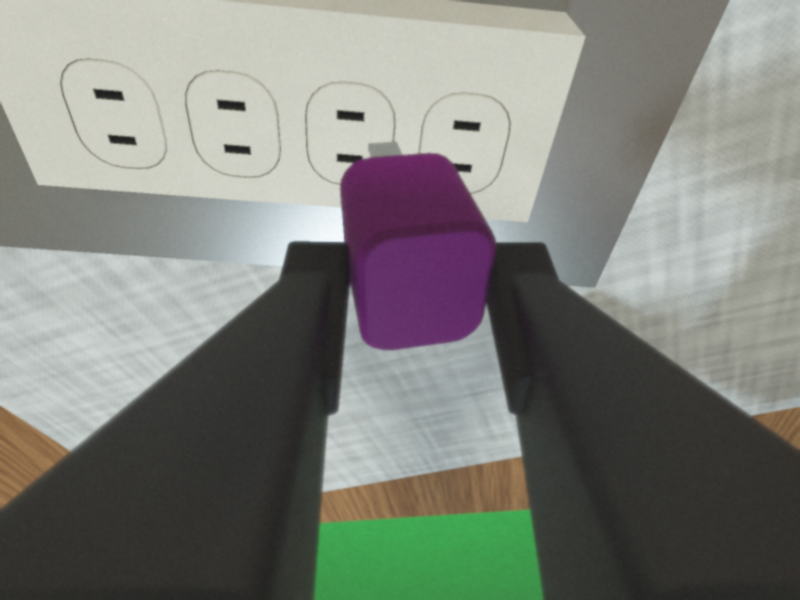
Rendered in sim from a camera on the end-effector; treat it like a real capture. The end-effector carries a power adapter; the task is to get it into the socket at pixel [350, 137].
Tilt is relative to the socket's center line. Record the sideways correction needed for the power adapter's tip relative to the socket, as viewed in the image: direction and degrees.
Right, 11°
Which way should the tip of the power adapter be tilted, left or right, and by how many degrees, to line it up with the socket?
Right, 11 degrees
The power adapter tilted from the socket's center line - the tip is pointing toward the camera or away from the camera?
Away
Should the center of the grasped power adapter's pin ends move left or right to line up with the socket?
Left
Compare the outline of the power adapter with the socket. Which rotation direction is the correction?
Clockwise
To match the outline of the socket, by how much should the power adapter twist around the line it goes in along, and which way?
Clockwise, 4°.
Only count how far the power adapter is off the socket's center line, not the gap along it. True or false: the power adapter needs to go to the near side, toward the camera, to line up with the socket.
False
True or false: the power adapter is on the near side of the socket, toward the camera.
True
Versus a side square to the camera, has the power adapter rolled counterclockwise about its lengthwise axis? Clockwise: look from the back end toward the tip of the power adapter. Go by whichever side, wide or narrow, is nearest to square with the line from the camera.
No
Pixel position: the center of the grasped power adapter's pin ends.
(382, 171)
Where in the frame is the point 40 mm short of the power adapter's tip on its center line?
(423, 286)
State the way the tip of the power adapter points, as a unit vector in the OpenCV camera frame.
[-0.20, -0.66, 0.73]
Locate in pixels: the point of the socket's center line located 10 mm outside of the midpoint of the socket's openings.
(347, 155)
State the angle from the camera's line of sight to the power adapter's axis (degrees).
30°
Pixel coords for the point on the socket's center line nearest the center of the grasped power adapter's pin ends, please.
(340, 200)
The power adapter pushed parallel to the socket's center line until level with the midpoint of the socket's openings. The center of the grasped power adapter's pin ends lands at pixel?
(385, 111)
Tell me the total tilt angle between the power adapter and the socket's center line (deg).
12°
